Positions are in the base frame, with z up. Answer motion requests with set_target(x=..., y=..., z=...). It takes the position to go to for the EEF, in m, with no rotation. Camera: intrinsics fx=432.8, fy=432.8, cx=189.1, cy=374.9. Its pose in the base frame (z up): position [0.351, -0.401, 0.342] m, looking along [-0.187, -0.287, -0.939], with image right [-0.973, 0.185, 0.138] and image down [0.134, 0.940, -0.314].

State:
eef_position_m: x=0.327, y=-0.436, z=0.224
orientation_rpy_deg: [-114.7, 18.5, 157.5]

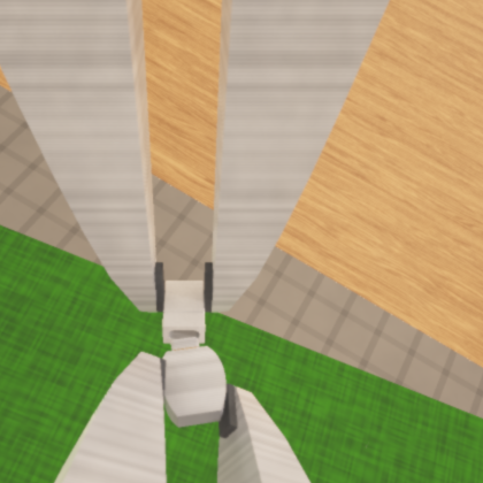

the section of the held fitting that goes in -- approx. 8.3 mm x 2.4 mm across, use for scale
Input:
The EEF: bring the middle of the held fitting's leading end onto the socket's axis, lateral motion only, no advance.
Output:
set_target(x=0.327, y=-0.436, z=0.224)
